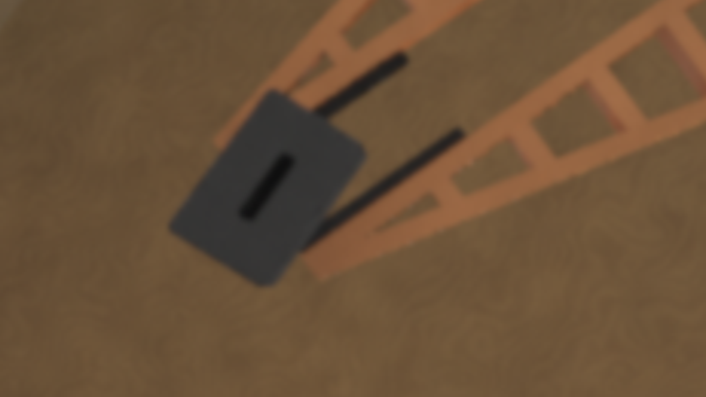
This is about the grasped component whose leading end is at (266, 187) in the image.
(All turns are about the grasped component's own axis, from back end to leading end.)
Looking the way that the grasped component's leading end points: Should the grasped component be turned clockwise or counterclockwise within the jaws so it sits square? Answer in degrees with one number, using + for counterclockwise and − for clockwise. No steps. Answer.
20
